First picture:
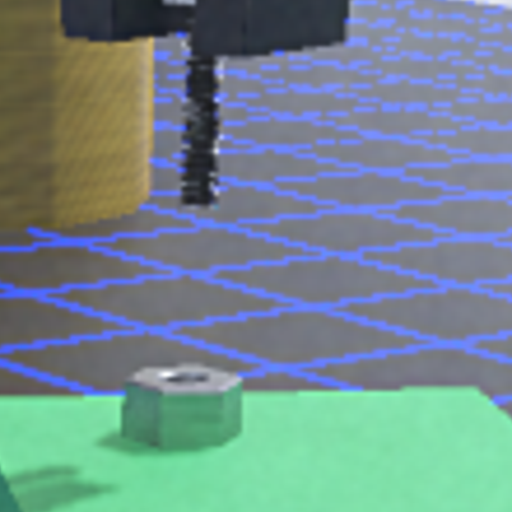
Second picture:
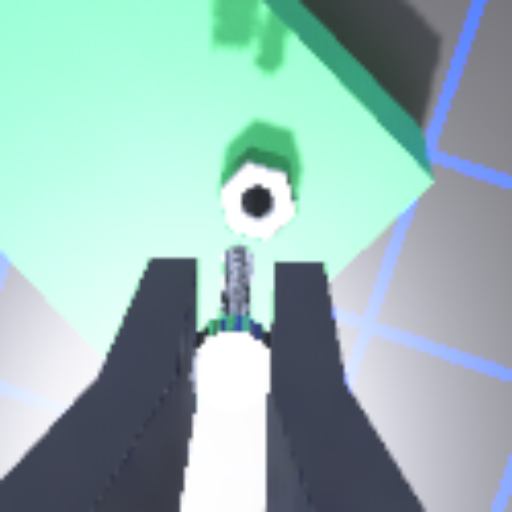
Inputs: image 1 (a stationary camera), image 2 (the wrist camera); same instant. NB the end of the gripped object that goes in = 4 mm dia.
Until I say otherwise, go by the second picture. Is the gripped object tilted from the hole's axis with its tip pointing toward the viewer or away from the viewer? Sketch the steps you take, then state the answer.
If it were straight, the gripped object would be seen about 26° from end-on
It's seen about 30° from end-on
Its tail end leans 30 - 26 = 4° away from the viewer, so its tip points toward the viewer
Answer: Toward
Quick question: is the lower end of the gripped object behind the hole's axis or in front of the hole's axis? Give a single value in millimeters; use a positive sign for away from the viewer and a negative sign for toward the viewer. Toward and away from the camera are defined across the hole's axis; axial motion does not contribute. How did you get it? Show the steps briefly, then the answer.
The second picture: tip at [238, 258], hole at [257, 202]
The first picture: tip at [198, 206], hole at [182, 377]
Let g be the gap along the axis, d the offset away from the second picture's camera, and s the offset to the right in the second picture
s ≈ -1.7 mm
In the second picture it looks 6.8 mm out along the axis: 0.4 g + 0.92 d + 0.01 s = 6.8
In the first picture it looks 16.6 mm out along the axis: 0.97 g + 0.17 d + 0.14 s = 16.6
Solving: g = 17.4 mm, d = -0.1 mm
Answer: -0.1
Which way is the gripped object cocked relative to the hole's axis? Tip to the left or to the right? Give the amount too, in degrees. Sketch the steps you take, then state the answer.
Tip at [238, 258]
20 mm back along its center line: [233, 354]
If it were straight, that would be at [228, 342]
The difference has a component of 6.5 px to the right
At about 8.73 px/mm, that's 6.5 / 8.73 = 0.7 mm
Its tail end leans asin(0.7 / 20) = 2° that way, so its tip points to the left
Answer: 2° left
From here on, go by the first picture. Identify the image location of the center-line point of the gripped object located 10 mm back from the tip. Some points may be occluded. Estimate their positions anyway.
[201, 102]
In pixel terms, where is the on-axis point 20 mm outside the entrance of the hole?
[186, 176]
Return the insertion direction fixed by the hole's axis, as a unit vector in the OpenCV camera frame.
[-0.04, 0.97, 0.25]
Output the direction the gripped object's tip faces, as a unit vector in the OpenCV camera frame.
[-0.05, 0.98, 0.17]
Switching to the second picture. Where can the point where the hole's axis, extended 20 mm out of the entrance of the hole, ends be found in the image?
[250, 271]
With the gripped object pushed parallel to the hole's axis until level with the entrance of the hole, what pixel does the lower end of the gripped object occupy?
[246, 200]
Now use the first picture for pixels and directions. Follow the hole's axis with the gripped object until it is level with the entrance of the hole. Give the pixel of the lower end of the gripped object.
[194, 380]
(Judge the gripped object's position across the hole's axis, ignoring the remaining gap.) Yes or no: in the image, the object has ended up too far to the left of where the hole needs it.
No
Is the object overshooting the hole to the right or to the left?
right
